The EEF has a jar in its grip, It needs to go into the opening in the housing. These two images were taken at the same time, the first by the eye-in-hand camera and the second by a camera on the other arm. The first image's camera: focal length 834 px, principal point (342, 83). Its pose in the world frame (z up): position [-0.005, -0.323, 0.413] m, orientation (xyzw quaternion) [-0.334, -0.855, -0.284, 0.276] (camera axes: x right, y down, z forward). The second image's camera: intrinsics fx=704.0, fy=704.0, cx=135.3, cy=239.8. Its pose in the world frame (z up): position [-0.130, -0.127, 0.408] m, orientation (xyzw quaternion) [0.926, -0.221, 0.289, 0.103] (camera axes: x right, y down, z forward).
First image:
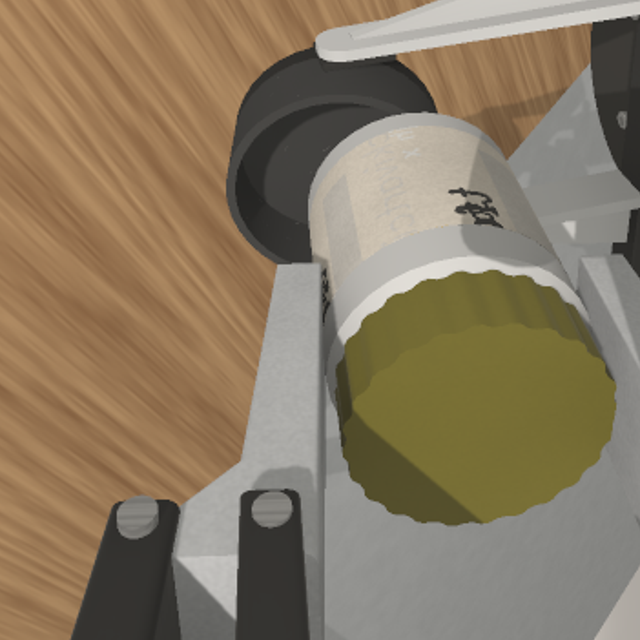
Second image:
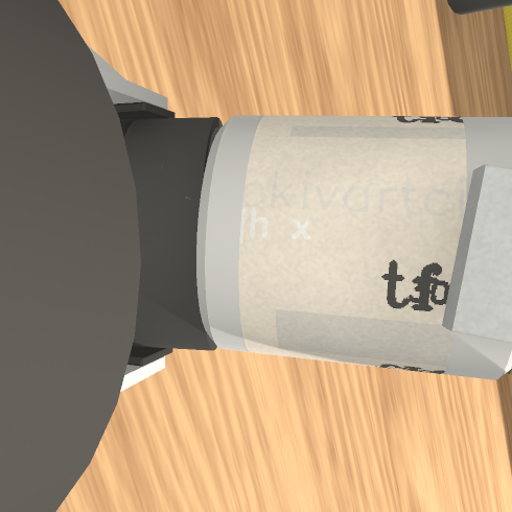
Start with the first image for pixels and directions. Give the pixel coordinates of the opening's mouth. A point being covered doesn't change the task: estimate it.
(339, 192)
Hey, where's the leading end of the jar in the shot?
(409, 198)
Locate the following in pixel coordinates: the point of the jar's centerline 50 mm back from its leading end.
(461, 365)
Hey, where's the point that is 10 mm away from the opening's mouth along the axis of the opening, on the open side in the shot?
(340, 220)
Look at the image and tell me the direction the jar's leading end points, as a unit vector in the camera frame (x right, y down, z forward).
[-0.10, -0.44, 0.89]
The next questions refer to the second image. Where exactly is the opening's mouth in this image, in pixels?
(217, 234)
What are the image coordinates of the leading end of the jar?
(222, 232)
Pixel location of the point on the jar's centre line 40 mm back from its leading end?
(439, 245)
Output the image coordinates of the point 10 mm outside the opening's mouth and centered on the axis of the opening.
(263, 234)
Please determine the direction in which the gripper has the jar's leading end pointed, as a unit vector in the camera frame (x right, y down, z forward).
[-0.95, -0.06, 0.32]
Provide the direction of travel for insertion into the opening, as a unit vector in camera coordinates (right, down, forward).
[-0.97, -0.02, 0.24]
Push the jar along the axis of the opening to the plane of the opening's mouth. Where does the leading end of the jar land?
(207, 231)
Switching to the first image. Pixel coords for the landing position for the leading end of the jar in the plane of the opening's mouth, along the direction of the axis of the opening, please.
(408, 191)
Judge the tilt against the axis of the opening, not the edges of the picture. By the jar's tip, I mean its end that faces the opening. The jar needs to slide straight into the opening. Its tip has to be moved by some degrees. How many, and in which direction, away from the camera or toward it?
2 degrees, toward the camera.
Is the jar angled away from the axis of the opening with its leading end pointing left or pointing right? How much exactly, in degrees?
left, 5 degrees
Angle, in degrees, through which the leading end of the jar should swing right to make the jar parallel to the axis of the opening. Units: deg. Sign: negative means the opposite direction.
5
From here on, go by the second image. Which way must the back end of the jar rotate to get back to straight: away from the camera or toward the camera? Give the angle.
Away from the camera, 5°
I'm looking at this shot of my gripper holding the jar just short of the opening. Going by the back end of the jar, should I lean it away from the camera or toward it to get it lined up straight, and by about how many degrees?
Away from the camera, 5°
